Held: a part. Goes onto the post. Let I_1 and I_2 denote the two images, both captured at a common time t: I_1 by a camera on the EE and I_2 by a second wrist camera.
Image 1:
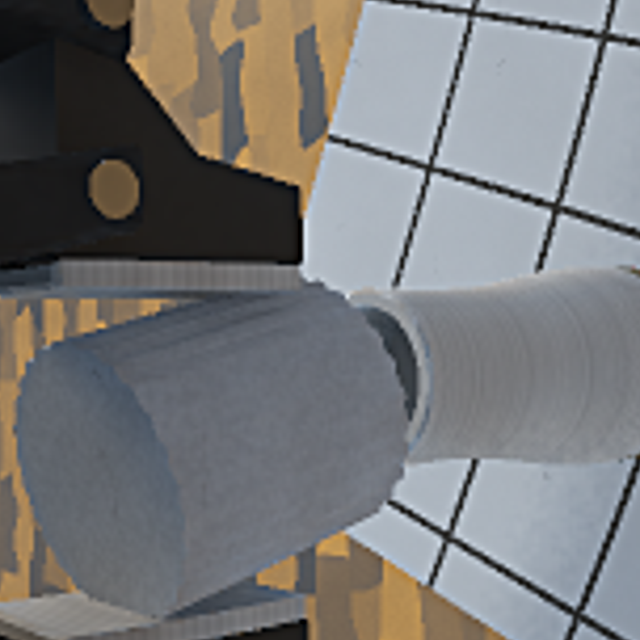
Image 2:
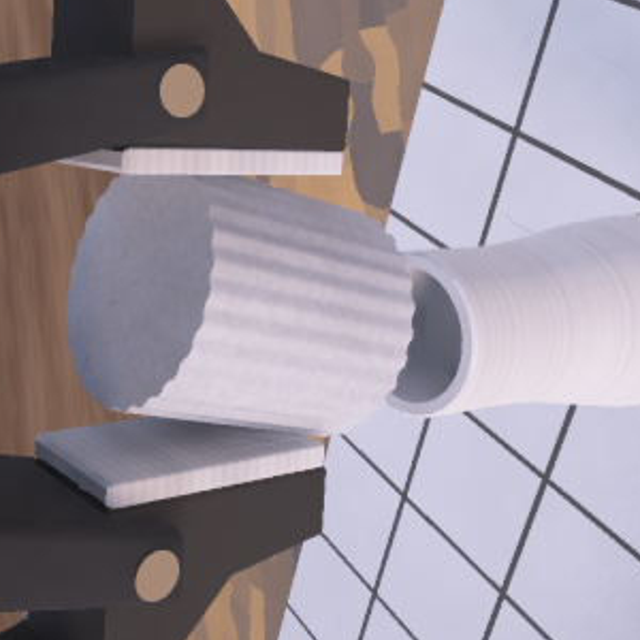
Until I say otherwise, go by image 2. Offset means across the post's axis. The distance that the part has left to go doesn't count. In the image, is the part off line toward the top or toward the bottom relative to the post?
Toward the top
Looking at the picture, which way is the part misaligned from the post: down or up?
Up
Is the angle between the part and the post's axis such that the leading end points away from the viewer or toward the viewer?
away
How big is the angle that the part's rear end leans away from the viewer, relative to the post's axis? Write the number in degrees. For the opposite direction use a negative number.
-3
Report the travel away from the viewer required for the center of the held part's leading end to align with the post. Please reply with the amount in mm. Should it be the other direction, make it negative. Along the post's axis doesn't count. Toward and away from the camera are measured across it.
-2
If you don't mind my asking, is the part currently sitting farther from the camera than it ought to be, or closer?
farther
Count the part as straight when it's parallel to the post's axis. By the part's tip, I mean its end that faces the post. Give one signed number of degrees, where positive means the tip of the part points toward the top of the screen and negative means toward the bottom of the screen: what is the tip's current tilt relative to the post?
-13
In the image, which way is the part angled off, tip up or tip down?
Tip down
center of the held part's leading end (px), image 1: (311, 402)
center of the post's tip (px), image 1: (363, 379)
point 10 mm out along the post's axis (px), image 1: (293, 383)
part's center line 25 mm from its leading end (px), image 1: (102, 482)
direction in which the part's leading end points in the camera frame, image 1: [0.80, -0.22, 0.55]
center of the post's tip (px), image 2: (408, 333)
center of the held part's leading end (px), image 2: (327, 320)
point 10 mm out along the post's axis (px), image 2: (343, 341)
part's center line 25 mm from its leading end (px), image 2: (142, 281)
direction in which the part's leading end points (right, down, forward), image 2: [0.81, 0.23, 0.55]
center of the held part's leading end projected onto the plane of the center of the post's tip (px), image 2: (391, 313)
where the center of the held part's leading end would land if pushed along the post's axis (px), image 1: (383, 397)
